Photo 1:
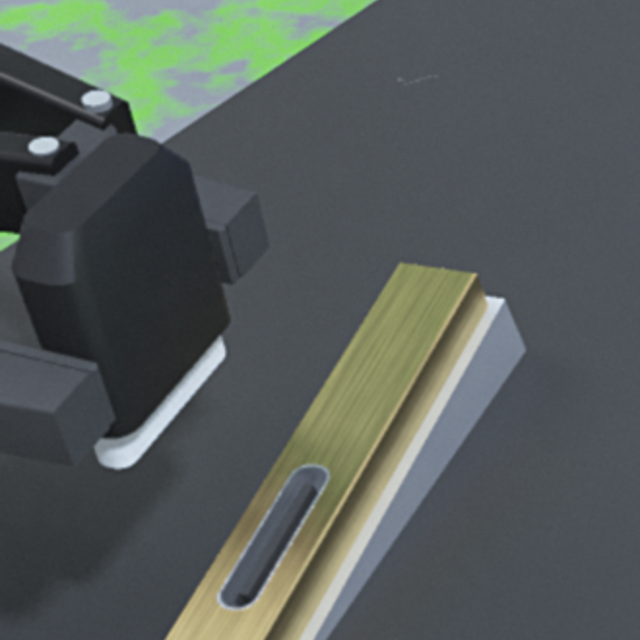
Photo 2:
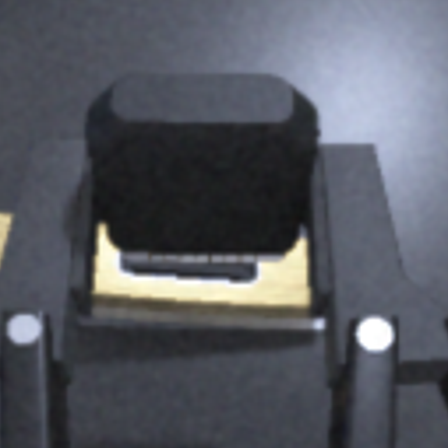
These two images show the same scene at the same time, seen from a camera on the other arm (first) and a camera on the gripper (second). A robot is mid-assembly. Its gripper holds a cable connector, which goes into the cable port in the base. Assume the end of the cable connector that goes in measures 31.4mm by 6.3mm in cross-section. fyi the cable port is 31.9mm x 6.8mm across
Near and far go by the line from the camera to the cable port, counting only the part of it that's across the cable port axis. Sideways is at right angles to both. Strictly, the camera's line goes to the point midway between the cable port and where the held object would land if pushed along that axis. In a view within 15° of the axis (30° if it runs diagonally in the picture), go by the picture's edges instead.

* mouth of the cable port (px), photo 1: (275, 535)
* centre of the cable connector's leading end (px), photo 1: (164, 404)
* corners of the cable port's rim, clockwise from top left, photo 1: (299, 464), (332, 470), (249, 610), (214, 603)
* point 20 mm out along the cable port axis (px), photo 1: (232, 463)
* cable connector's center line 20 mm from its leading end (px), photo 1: (134, 310)
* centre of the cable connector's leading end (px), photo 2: (202, 247)
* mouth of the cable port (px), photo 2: (188, 266)
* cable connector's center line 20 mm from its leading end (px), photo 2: (202, 190)
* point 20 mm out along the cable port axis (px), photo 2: (200, 232)
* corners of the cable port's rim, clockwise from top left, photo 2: (119, 246), (258, 256), (258, 284), (116, 274)
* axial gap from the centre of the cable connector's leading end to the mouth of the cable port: 32.2 mm
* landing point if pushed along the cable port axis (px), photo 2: (183, 299)
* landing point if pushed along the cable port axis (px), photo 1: (237, 523)
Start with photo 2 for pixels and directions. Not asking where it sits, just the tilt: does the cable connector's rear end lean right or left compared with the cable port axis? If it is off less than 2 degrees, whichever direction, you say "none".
left
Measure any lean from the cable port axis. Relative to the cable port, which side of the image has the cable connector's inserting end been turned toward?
Right
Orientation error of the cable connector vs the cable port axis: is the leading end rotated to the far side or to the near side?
near side
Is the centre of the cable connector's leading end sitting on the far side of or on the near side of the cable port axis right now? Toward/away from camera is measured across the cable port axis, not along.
near side
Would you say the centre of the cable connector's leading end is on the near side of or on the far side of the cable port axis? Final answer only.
near side
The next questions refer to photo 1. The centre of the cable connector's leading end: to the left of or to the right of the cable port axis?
left
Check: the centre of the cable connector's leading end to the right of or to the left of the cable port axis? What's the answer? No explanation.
left
